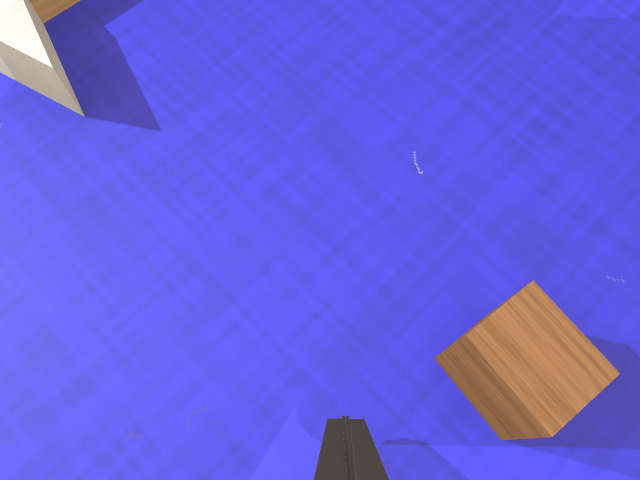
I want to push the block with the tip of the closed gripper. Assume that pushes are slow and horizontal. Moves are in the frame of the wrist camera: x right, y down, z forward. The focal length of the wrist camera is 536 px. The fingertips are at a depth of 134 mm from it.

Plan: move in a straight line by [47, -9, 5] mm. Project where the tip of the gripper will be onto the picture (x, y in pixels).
[524, 395]

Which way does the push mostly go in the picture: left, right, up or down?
right

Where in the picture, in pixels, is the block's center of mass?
[516, 365]

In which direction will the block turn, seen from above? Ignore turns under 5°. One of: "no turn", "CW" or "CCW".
CCW
